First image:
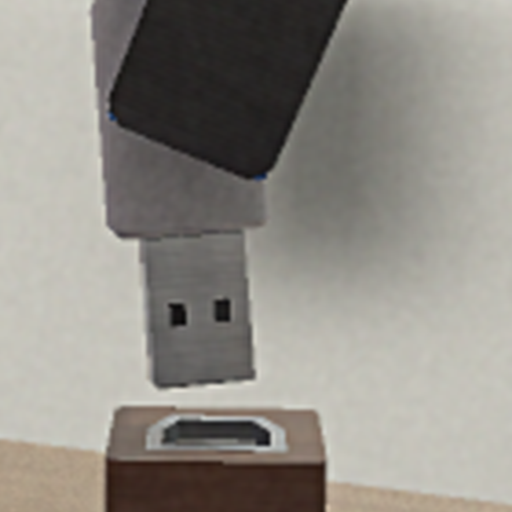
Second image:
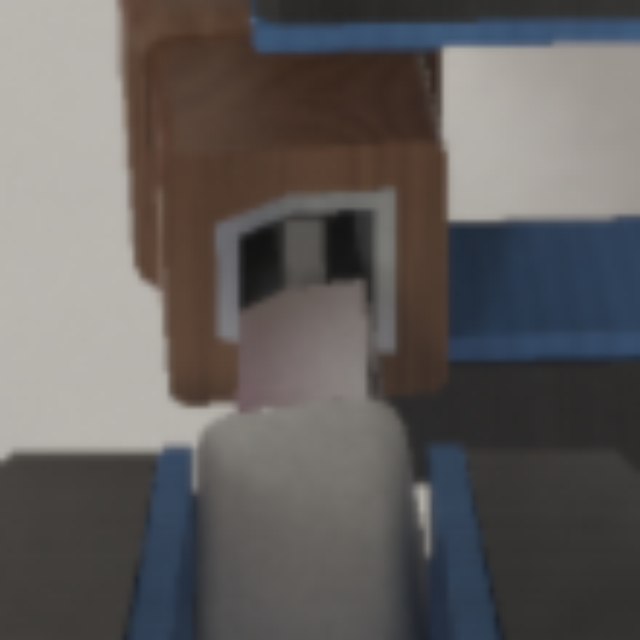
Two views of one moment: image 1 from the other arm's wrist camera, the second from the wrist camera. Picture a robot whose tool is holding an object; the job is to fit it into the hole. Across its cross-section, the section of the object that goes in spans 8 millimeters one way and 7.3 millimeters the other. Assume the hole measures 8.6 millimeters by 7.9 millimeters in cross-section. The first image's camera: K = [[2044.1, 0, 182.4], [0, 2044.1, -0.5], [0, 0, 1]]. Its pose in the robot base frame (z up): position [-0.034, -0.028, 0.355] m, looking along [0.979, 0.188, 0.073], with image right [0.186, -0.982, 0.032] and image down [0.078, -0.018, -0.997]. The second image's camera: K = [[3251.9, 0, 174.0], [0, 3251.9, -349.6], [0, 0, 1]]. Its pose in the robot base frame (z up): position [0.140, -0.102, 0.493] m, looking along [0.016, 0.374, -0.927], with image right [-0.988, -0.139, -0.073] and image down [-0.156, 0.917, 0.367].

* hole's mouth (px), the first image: (216, 433)
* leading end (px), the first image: (199, 378)
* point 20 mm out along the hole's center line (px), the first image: (219, 185)
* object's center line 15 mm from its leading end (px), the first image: (184, 192)
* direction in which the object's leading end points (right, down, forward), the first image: [0.08, 1.00, -0.03]
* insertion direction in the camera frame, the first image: [-0.01, 1.00, 0.05]
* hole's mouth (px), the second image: (306, 276)
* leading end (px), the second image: (310, 340)
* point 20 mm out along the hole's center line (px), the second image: (341, 491)
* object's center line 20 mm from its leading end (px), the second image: (313, 596)
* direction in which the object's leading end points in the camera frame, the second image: [0.03, -0.47, 0.88]
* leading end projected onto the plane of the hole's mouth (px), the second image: (303, 297)
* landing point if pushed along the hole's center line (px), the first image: (198, 432)
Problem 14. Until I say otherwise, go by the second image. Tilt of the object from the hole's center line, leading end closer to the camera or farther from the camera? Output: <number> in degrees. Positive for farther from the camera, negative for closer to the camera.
-5
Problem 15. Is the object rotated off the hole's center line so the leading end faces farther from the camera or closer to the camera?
closer
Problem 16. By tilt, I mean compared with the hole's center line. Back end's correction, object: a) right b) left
a
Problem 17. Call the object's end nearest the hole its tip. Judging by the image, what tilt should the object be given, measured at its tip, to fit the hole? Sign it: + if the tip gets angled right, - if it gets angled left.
-5°
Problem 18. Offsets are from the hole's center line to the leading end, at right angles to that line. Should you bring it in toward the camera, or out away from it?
In toward the camera
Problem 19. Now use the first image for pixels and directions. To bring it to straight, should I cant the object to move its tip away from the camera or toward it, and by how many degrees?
Tip away from the camera, 5°
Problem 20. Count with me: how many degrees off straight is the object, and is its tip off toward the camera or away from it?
5 degrees, toward the camera.
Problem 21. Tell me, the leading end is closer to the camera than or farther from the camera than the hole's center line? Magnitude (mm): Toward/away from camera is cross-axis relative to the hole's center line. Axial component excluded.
farther, 0.2 mm
